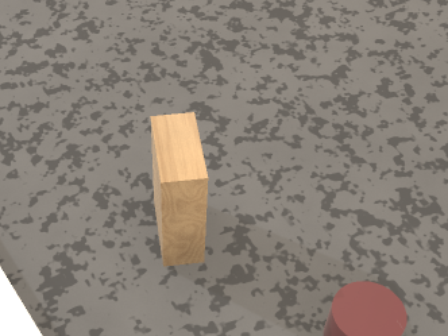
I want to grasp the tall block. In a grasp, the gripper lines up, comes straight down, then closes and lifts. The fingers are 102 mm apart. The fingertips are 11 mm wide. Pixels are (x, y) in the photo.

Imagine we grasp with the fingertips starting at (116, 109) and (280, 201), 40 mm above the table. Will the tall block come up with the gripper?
No.
